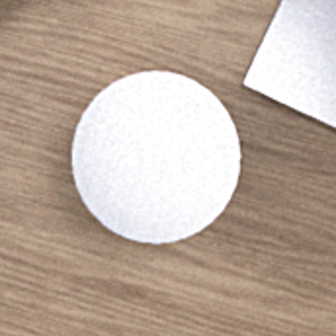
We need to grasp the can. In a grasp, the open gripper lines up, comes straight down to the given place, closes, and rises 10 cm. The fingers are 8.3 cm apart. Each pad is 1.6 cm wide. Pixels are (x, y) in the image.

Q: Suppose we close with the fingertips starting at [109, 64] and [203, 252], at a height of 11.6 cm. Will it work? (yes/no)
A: yes
